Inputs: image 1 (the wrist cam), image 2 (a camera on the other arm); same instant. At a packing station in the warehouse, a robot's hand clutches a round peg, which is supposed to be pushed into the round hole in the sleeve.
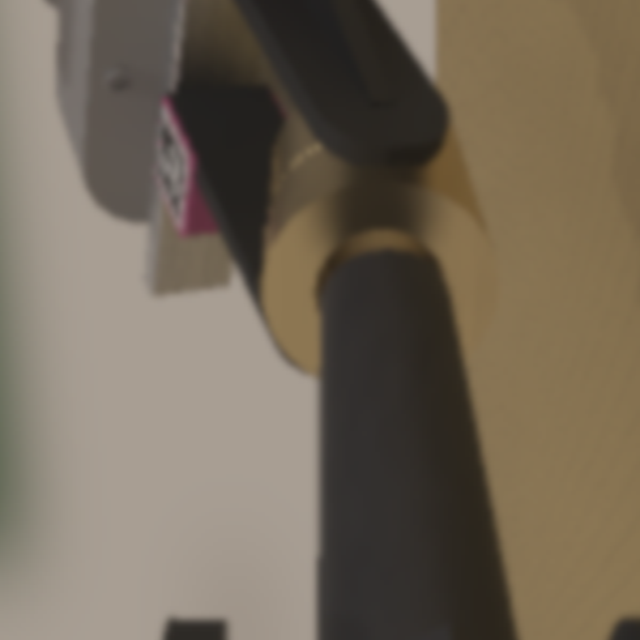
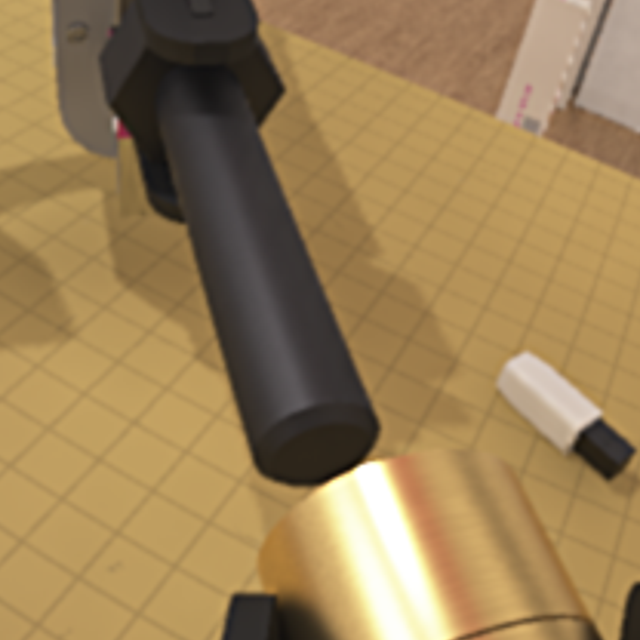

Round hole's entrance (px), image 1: (381, 291)
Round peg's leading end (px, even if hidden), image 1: (385, 302)
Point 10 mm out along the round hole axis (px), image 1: (385, 330)
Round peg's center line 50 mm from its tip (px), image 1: (412, 591)
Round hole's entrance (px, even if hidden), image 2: (391, 535)
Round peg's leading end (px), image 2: (321, 456)
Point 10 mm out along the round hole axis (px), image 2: (360, 459)
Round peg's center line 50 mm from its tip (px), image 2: (224, 176)
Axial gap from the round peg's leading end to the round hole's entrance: 11.1 mm
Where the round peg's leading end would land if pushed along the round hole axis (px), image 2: (353, 542)
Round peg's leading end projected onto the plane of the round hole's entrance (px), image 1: (381, 260)
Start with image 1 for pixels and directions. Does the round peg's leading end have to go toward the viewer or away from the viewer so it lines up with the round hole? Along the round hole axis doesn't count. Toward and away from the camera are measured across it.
Away
